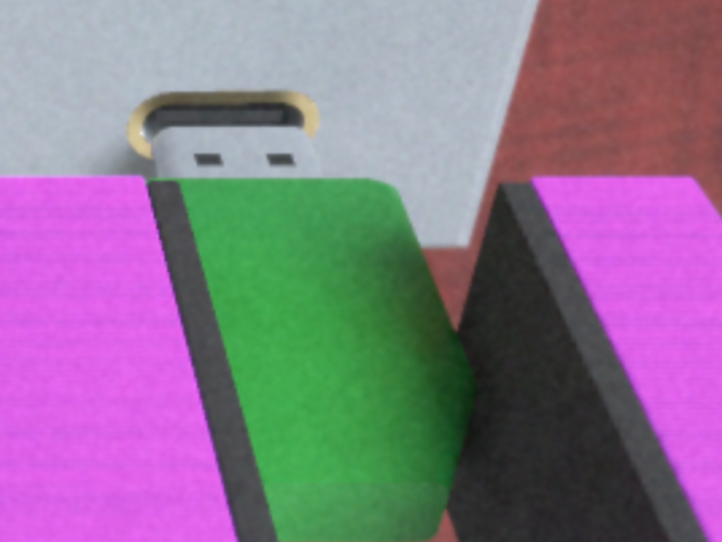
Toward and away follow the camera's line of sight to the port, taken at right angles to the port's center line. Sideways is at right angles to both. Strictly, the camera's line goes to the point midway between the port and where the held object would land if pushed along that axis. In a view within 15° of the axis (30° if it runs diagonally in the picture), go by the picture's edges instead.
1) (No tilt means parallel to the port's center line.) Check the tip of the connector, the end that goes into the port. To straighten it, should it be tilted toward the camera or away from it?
Toward the camera
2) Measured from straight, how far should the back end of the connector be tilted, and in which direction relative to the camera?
2°, away from the camera
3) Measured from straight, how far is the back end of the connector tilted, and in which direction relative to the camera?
2°, toward the camera
